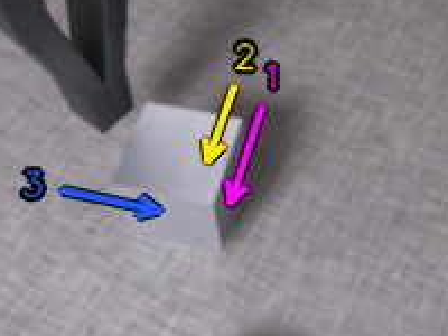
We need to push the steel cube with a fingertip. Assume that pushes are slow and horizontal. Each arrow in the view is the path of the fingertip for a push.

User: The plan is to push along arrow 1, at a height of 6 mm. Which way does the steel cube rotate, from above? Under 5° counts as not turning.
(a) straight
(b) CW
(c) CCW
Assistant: b
